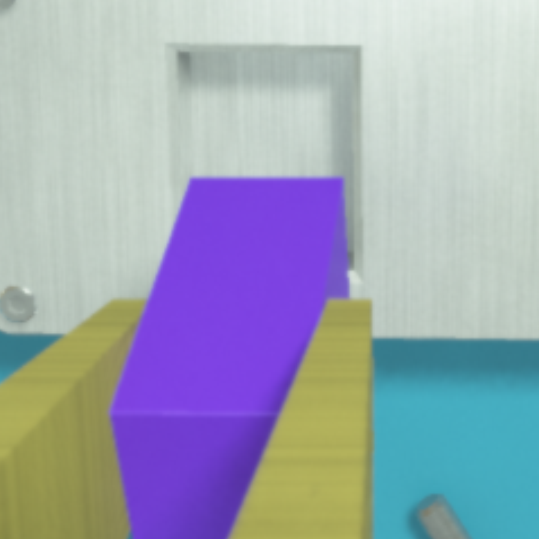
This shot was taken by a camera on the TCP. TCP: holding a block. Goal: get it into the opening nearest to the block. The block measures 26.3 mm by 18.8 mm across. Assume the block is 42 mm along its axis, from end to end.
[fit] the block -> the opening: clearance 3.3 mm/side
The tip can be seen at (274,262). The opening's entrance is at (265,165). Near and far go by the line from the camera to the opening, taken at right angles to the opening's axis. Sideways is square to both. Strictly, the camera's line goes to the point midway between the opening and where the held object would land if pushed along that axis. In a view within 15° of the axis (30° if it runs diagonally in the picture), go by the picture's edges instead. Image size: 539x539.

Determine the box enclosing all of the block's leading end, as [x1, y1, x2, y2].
[190, 175, 352, 342]
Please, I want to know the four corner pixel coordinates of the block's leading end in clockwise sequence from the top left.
(190,175), (343,176), (352,342), (211,341)
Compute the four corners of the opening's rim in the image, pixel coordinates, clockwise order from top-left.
(174,52), (352,54), (353,273), (182,271)
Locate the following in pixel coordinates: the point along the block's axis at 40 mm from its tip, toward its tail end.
(222,498)
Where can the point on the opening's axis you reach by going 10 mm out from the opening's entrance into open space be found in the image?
(255,182)
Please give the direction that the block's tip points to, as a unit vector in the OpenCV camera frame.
[0.01, -0.51, 0.86]
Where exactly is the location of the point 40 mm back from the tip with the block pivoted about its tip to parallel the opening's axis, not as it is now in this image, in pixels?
(219,391)
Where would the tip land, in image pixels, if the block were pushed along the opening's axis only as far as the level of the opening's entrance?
(298,207)
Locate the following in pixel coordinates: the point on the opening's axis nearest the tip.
(236,214)
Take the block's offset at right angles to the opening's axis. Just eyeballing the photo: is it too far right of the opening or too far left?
It's too far right.
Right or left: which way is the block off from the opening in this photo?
It's off to the right.
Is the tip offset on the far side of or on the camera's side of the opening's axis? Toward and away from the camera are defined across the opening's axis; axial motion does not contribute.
Far side
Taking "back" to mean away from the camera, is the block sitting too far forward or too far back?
too far back
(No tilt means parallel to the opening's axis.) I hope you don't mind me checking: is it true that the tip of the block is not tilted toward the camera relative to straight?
No
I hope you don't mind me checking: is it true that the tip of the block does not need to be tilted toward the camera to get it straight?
Yes
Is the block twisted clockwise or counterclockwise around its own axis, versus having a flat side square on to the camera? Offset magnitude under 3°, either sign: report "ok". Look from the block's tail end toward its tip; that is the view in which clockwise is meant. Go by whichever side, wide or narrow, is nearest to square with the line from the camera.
Counterclockwise
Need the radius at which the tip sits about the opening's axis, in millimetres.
8 mm
